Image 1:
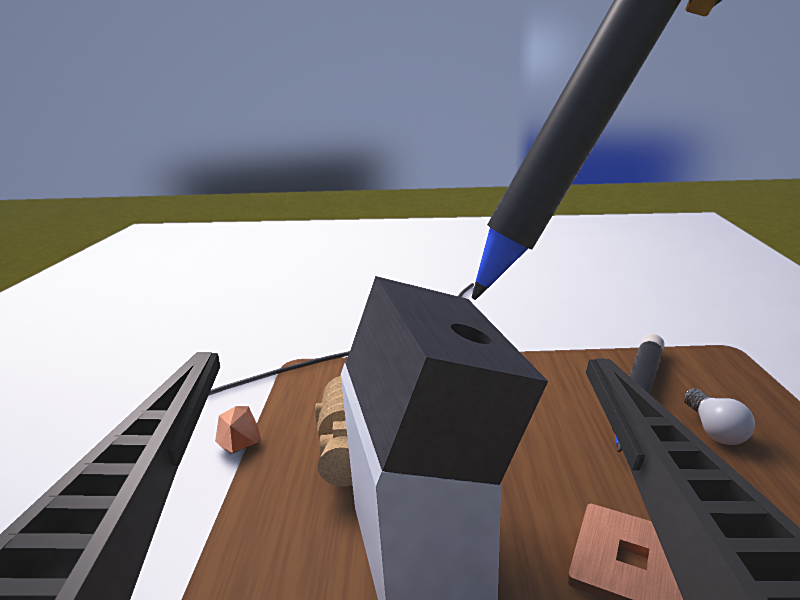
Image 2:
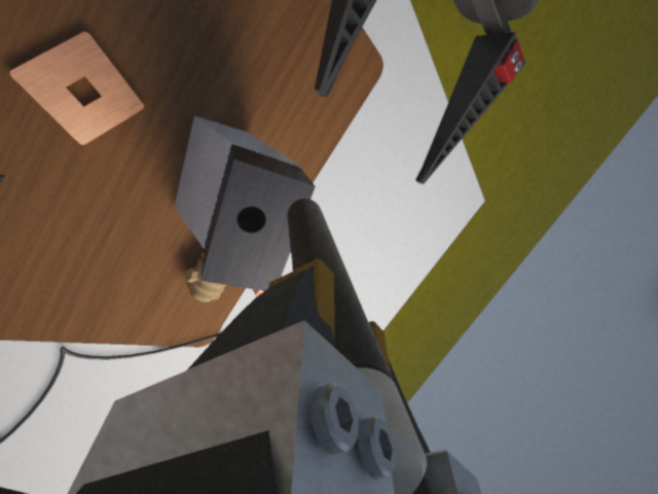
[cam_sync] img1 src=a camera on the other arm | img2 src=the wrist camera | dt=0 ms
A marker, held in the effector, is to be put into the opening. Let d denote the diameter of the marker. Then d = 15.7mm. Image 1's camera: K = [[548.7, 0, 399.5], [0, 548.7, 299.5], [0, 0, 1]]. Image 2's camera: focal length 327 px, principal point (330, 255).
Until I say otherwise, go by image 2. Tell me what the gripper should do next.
Swing the marker's tail end 6° right and 6° away from the camera, pivoting on its leading end. Shift the marker 28.1 mm left and 7.9 mm away from the camera. Then guide it straight in.
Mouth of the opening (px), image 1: (471, 333)
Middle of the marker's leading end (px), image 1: (473, 298)
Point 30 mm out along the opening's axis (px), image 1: (501, 259)
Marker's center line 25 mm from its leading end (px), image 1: (514, 228)
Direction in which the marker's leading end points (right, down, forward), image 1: [-0.46, 0.85, 0.25]
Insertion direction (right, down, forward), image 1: [-0.32, 0.90, 0.29]
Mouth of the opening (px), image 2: (251, 220)
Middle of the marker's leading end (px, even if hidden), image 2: (301, 202)
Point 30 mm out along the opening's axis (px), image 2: (256, 243)
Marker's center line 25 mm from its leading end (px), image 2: (305, 217)
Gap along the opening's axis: 20.0 mm
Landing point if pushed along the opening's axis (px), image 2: (294, 190)
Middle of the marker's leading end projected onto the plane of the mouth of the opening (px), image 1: (451, 354)
